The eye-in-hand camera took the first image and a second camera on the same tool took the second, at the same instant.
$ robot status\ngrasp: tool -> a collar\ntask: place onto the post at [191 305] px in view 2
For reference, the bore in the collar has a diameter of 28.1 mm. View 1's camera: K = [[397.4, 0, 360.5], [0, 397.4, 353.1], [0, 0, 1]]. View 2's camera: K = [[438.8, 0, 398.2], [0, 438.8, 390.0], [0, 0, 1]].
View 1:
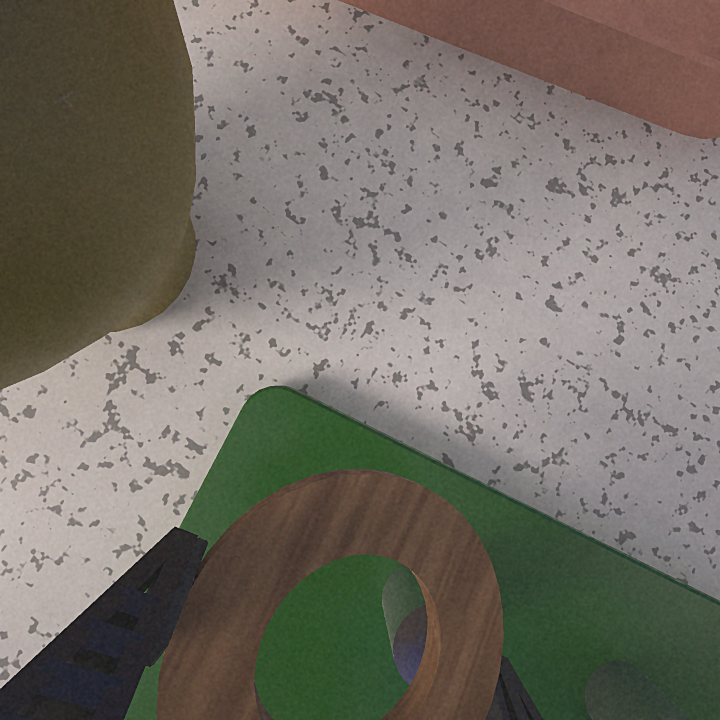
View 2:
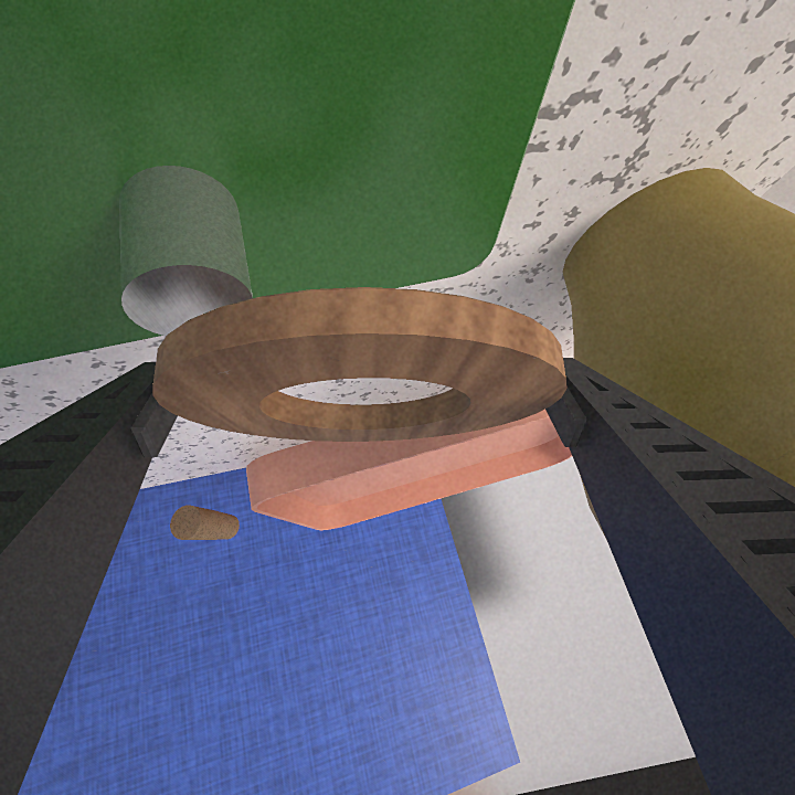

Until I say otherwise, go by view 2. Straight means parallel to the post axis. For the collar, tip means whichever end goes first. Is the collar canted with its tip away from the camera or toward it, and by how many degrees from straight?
Tip toward the camera, 9.2°
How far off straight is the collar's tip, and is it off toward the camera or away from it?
9.2°, toward the camera
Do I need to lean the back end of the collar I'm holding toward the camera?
Yes.
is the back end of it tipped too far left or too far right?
left
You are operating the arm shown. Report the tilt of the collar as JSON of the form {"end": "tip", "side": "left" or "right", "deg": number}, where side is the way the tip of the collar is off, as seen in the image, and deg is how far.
{"end": "tip", "side": "right", "deg": 11.7}
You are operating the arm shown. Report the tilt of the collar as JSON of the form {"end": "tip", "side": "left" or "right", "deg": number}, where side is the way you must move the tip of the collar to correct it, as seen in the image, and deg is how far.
{"end": "tip", "side": "left", "deg": 11.7}
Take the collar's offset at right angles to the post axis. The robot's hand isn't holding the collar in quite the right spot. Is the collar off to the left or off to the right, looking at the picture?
It's off to the right.
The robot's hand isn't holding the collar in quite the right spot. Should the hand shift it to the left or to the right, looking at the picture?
It should shift it to the left.
